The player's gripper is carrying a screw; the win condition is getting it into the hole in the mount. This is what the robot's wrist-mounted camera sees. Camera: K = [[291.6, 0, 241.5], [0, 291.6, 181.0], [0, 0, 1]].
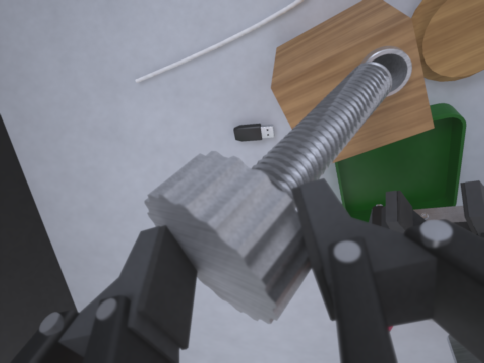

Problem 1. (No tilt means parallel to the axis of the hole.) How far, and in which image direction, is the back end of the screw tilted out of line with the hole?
31.0° to the left
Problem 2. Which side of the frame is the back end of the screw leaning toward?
Left
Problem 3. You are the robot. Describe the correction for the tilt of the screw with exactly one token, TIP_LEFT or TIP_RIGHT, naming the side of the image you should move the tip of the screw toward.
TIP_LEFT
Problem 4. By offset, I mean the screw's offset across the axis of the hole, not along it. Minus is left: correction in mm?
11.9 mm
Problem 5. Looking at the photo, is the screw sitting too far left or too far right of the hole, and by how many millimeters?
Too far left, 11.9 mm
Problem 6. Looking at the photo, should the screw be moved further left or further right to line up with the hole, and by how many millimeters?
Further right, 11.9 mm
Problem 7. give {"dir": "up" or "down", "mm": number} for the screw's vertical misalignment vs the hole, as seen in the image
{"dir": "up", "mm": 3.1}
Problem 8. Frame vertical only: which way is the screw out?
Toward the top
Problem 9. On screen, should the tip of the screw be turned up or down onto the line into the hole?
down
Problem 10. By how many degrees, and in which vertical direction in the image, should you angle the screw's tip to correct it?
8.5° down
